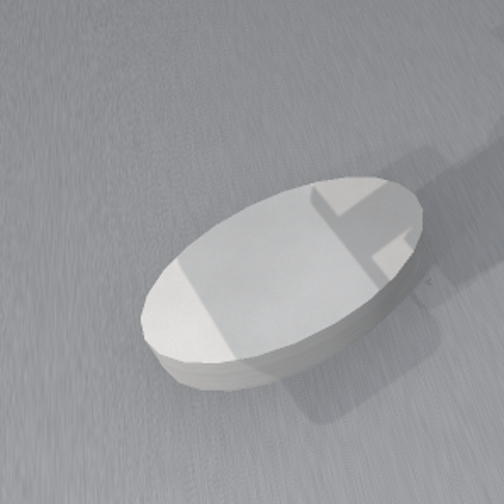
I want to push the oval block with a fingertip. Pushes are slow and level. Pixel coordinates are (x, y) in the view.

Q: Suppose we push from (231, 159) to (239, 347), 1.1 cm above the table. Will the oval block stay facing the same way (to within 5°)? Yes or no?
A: No
